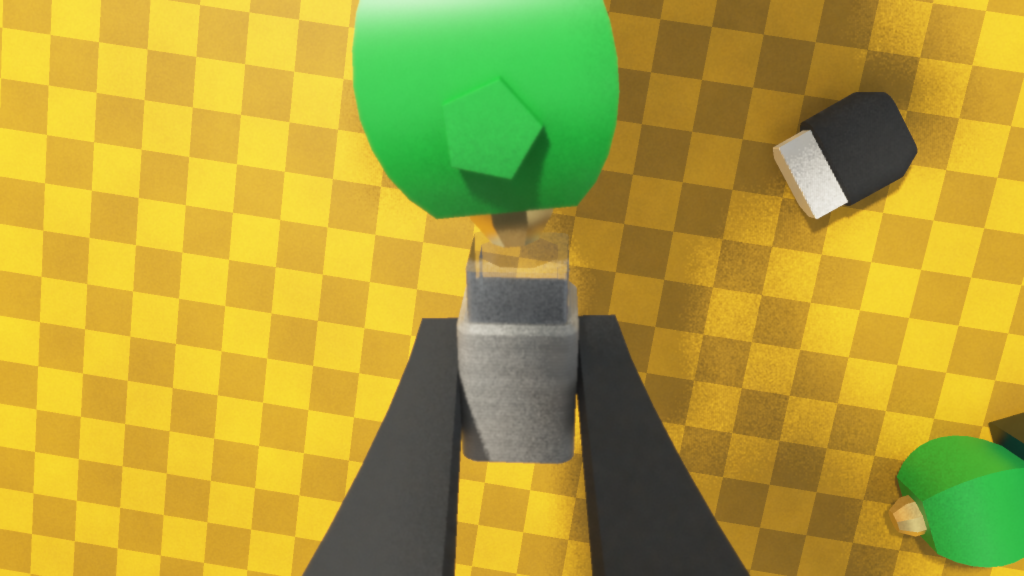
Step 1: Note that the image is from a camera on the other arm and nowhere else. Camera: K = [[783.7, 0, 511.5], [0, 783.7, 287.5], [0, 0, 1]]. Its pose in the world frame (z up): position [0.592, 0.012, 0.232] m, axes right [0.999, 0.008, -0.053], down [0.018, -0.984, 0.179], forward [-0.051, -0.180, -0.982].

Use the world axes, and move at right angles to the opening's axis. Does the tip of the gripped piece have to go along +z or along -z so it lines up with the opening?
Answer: -z

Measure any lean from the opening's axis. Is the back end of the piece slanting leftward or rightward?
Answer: It slants leftward.

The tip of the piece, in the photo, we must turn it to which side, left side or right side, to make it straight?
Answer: left

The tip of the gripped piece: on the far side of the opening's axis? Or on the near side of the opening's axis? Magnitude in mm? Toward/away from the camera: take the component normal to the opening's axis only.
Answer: Near side, 5.4 mm

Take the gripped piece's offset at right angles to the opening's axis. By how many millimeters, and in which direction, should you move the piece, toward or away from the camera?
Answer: 5.4 mm away from the camera

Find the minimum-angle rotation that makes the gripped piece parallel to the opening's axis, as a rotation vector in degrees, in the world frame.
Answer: [0, 2, -6]
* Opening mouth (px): (519,251)
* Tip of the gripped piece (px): (515,237)
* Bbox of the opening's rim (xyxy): [479, 235, 558, 267]
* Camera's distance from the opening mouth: 10.9 cm
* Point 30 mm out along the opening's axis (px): (518,25)
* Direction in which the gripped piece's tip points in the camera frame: [0.12, 0.89, 0.43]
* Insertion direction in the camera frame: [0.01, 0.89, 0.45]
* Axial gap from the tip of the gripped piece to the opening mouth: 4.3 mm
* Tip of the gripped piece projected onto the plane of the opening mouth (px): (515,267)
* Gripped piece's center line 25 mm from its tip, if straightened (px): (514,38)
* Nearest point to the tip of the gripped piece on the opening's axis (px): (519,222)
